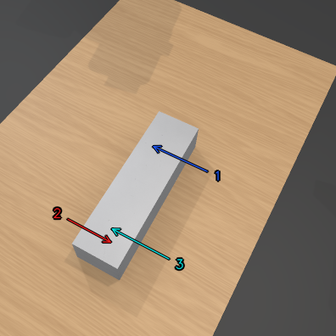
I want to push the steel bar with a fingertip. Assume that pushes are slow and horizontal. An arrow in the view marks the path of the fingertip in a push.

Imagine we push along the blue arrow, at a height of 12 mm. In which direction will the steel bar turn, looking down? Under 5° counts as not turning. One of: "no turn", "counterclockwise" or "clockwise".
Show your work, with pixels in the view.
The push goes from (207, 171) to (153, 146).
In the view, it goes mostly left.
The center of mass is at (140, 189).
The push's line passes above the center of mass.
Pushing left, above the center of mass, turns it counterclockwise.
Answer: counterclockwise
